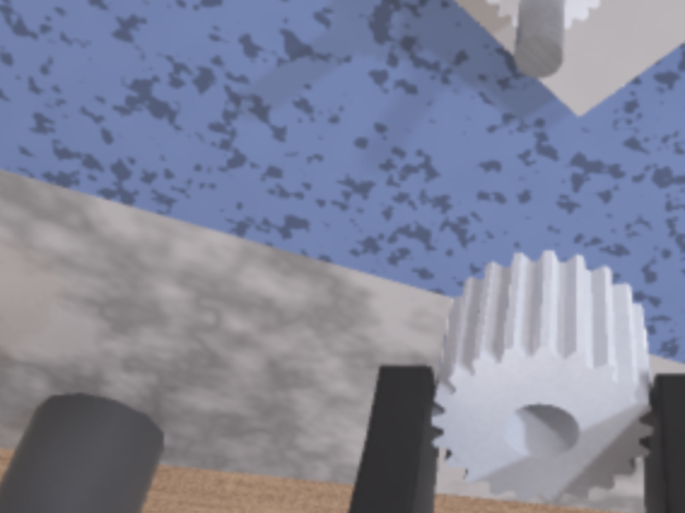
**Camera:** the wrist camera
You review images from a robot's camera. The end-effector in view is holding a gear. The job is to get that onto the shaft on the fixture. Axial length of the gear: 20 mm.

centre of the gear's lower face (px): (545, 331)
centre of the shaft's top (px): (538, 57)
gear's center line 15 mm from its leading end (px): (542, 402)
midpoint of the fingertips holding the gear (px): (542, 394)
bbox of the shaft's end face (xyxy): [514, 35, 563, 78]
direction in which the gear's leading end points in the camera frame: [0.05, -0.63, 0.77]
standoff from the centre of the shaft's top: 69.5 mm
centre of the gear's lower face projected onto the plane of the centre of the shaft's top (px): (556, 64)

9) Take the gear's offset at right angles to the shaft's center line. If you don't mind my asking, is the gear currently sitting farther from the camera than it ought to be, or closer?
farther

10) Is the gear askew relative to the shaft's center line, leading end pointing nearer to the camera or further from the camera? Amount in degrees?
10.4° further

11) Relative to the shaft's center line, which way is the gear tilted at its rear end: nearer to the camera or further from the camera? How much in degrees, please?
10.4° nearer

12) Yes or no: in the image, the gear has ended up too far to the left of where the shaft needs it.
No

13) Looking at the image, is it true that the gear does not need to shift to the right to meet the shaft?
Yes
